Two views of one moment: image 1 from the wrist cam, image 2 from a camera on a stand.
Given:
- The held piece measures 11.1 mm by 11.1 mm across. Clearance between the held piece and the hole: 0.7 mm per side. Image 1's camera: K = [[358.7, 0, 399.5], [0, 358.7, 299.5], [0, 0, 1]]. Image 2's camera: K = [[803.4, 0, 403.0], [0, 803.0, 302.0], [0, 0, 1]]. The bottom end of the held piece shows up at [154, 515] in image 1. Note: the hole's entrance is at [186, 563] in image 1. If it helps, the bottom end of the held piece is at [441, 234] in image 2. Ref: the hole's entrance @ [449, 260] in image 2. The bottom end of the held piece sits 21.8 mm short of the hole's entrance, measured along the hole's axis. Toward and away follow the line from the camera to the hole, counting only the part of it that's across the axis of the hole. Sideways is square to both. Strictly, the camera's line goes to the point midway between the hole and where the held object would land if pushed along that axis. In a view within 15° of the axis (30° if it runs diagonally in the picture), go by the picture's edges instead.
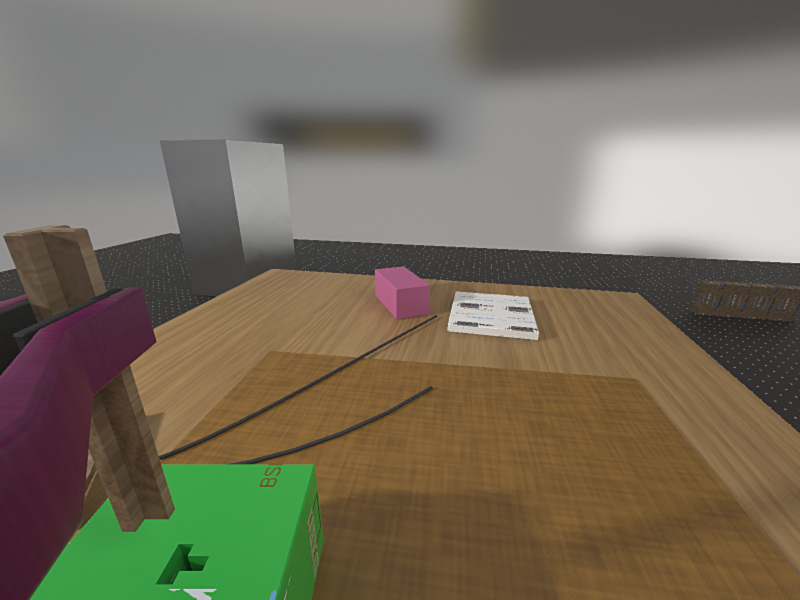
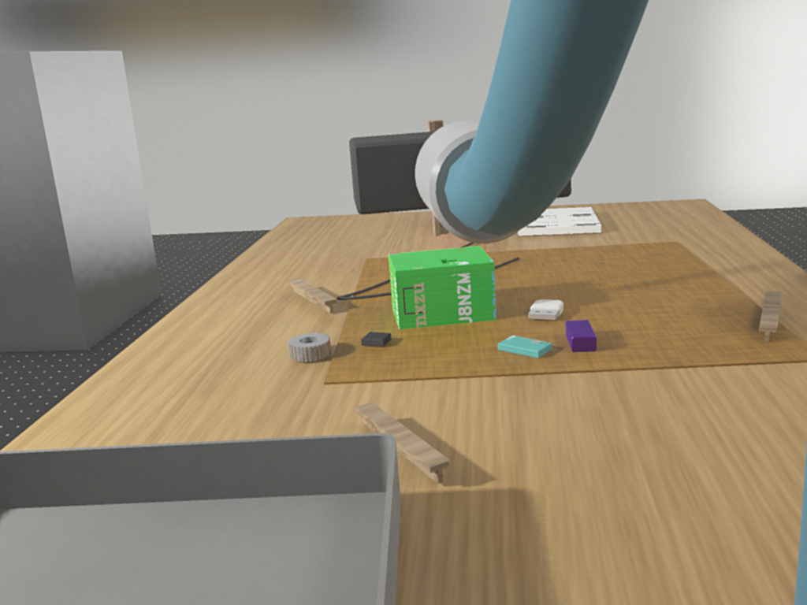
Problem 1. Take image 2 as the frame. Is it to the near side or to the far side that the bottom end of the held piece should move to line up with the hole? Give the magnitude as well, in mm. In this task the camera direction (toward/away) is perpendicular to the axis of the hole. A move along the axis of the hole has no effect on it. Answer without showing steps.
1 mm to the far side
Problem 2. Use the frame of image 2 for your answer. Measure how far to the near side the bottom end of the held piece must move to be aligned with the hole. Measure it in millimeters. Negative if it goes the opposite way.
-1
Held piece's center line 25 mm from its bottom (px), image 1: [131, 450]
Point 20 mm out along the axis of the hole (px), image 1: [172, 519]
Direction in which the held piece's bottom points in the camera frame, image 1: [0.00, 0.93, 0.36]
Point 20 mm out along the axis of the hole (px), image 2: [448, 235]
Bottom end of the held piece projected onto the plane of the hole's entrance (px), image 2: [442, 261]
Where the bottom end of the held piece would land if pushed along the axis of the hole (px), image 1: [170, 563]
